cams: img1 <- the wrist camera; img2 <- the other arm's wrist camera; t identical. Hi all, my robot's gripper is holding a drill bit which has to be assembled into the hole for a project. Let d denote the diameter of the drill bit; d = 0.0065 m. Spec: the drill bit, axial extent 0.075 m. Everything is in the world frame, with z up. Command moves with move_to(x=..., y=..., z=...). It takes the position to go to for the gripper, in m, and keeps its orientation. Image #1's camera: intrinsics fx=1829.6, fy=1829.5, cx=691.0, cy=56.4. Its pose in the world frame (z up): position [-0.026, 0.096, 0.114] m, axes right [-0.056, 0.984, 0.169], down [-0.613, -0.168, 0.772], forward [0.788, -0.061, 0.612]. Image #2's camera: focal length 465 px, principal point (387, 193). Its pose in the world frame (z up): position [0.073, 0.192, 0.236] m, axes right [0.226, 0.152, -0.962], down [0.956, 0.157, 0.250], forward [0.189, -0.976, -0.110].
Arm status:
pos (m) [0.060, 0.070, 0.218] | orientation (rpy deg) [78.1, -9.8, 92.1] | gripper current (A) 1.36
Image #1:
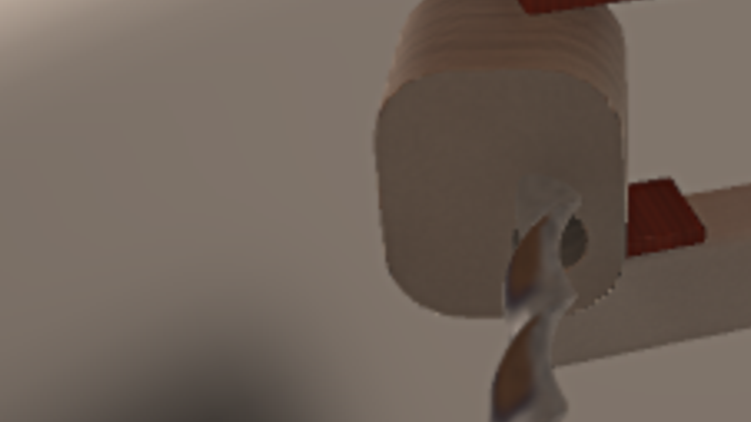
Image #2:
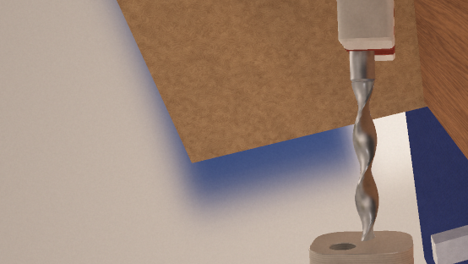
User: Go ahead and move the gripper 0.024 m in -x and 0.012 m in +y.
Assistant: move_to(x=0.036, y=0.082, z=0.218)
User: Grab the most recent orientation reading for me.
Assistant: [78.1, -9.8, 92.1]
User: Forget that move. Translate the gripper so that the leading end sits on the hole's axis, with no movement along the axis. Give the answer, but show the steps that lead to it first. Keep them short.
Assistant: Now at [0.060, 0.070, 0.218]
Move by [-0.001, -0.002, 0.007]
x: 0.060 - 0.001 = 0.059
y: 0.070 - 0.002 = 0.068
z: 0.218 + 0.007 = 0.225
Answer: move_to(x=0.059, y=0.068, z=0.225)
